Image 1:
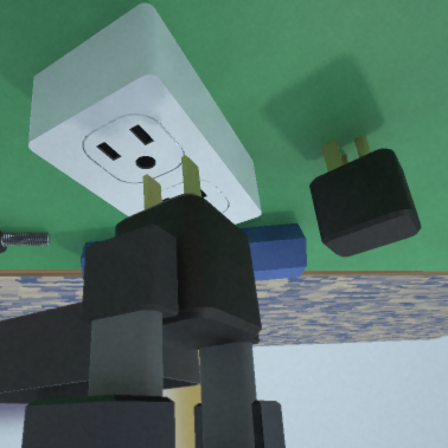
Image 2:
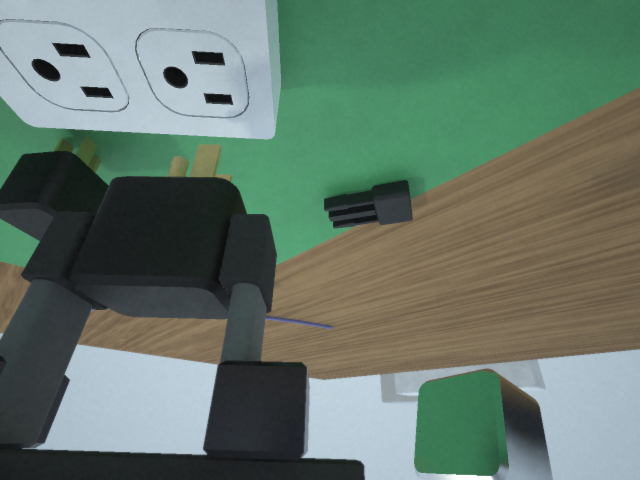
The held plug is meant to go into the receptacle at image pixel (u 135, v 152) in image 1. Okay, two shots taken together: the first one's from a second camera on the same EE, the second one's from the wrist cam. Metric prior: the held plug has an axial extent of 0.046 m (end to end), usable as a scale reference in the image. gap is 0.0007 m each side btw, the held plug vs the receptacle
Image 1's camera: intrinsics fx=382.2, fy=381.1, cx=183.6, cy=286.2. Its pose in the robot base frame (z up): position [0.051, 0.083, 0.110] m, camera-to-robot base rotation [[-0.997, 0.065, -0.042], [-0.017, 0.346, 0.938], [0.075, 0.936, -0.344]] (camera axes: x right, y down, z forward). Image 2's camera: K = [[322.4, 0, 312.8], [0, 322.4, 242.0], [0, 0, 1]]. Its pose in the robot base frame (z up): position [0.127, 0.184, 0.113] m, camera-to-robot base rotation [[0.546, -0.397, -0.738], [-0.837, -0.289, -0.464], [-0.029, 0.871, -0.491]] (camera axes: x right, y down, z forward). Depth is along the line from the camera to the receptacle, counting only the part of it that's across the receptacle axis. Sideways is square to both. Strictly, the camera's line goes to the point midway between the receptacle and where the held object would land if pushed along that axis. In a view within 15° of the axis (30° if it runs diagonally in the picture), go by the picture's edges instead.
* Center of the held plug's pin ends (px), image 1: (180, 179)
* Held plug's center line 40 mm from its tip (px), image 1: (191, 314)
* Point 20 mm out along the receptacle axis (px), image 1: (137, 206)
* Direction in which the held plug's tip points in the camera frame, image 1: [-0.07, -0.94, 0.34]
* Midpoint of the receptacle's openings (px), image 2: (196, 78)
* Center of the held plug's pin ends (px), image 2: (200, 160)
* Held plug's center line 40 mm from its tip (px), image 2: (166, 281)
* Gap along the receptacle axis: 17.0 mm
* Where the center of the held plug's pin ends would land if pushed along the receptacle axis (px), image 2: (210, 122)
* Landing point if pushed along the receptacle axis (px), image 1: (176, 131)
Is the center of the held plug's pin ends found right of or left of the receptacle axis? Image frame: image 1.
Right
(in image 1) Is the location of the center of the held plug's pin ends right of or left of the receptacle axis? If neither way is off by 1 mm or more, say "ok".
Right
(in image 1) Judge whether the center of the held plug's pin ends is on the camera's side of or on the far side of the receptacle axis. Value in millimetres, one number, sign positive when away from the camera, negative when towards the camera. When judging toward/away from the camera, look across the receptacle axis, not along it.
-8.5
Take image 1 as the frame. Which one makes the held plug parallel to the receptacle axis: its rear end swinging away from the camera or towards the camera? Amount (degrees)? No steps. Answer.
0 deg
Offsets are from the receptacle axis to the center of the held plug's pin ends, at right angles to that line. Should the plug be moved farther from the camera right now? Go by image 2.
No
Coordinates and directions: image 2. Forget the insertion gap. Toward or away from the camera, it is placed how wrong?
Too far away from the camera
